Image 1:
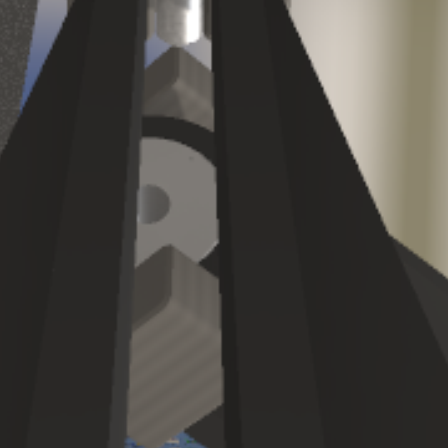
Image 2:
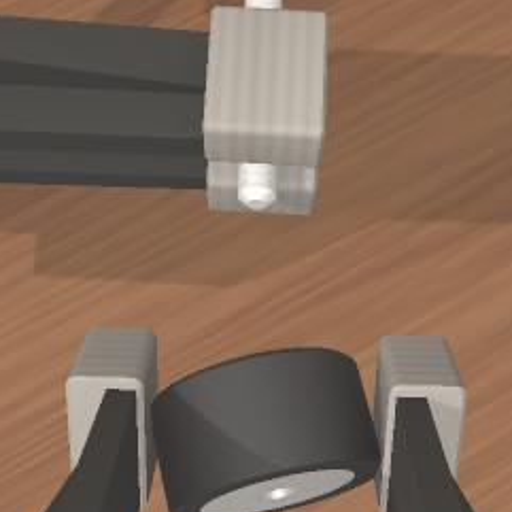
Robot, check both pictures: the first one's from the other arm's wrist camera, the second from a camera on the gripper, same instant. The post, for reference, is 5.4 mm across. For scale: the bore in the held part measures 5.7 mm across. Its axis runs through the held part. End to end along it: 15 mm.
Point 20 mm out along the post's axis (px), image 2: x=252, y=339
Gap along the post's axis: 25.4 mm
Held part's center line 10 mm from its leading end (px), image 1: x=149, y=246
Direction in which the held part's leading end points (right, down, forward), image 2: [-0.23, -0.93, 0.30]
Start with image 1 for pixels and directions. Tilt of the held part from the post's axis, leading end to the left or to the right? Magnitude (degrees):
0°
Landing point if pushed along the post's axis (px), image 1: x=146, y=38
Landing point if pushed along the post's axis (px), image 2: x=257, y=216
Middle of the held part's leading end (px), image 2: x=252, y=386
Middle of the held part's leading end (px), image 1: x=147, y=204
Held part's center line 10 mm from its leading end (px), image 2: x=269, y=456
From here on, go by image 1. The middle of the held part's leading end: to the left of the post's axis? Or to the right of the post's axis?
Left
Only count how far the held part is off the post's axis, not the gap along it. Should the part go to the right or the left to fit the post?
It should go to the right.
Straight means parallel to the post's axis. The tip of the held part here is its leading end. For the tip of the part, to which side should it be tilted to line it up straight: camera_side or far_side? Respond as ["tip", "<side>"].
["tip", "far_side"]
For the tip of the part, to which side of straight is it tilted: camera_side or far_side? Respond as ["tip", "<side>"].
["tip", "camera_side"]
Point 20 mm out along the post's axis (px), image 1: x=177, y=172
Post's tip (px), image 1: x=178, y=39
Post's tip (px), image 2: x=256, y=204
